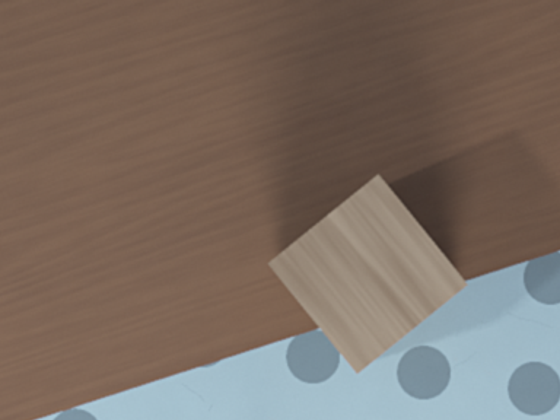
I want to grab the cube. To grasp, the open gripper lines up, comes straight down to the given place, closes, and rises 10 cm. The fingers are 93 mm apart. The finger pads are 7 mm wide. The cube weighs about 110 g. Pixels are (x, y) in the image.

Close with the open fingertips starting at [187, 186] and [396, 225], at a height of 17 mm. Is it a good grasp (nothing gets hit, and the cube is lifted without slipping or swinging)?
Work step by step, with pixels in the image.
Way in: a finger hits the cube at [403, 212].
Answer: No.
